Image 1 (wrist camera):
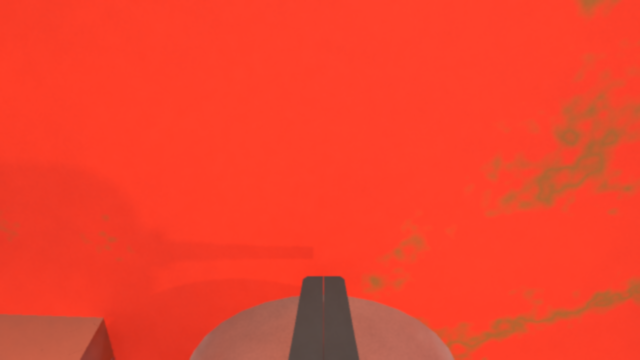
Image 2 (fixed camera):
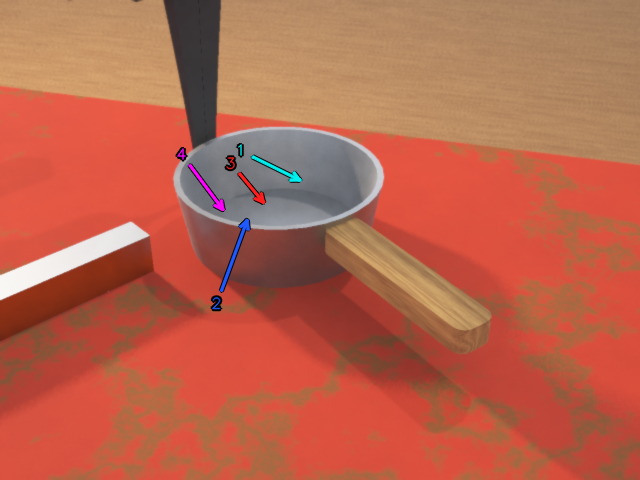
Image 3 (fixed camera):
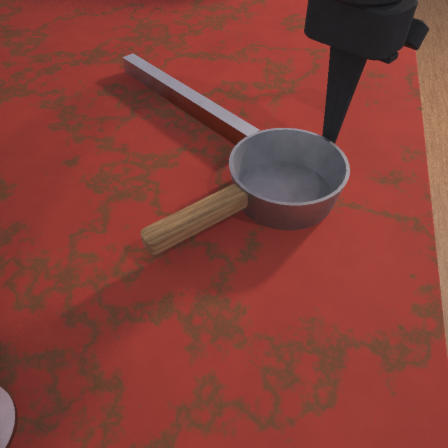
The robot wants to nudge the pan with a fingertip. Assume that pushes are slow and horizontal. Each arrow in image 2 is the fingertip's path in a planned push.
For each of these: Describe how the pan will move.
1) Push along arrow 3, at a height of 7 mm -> It slides along with almost no turn.
